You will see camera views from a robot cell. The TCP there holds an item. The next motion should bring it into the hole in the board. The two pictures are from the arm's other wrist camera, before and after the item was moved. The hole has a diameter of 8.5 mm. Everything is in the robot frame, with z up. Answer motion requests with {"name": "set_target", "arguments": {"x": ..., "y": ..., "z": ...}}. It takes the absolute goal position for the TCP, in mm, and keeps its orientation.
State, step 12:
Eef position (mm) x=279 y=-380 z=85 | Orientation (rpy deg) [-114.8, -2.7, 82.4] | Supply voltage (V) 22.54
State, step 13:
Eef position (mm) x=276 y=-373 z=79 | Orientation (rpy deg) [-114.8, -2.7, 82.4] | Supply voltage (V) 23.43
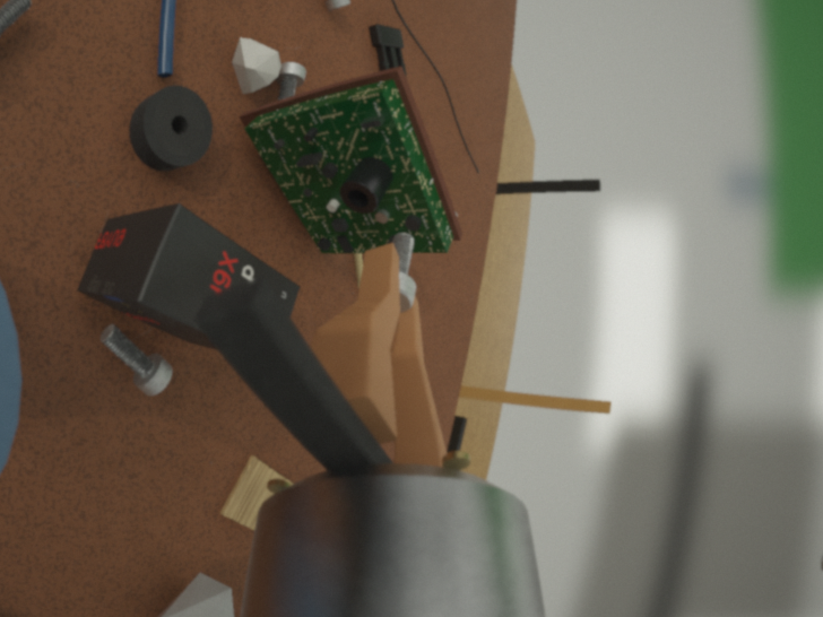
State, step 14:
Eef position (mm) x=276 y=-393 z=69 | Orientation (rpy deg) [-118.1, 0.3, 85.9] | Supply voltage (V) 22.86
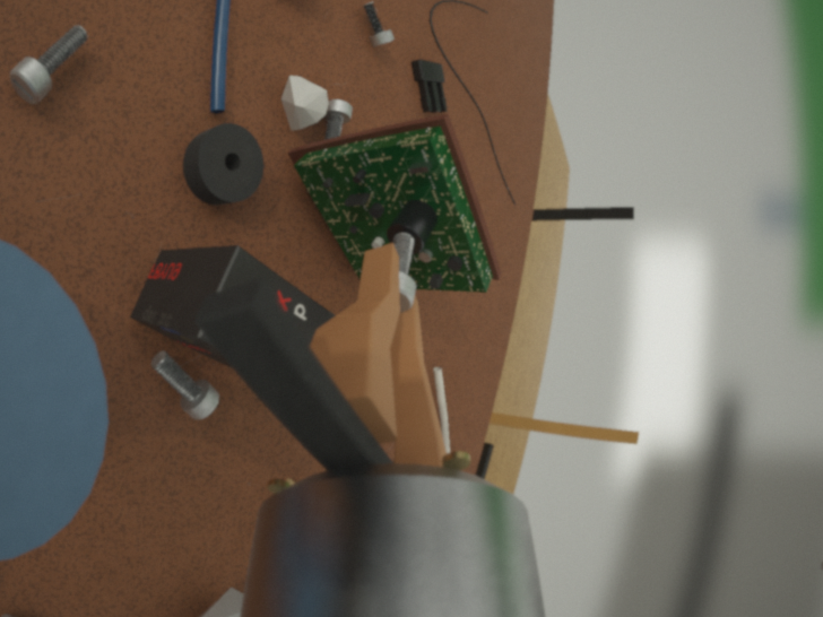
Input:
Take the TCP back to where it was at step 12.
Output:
{"name": "set_target", "arguments": {"x": 279, "y": -380, "z": 85}}

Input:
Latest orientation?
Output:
[-118.1, 0.3, 85.9]
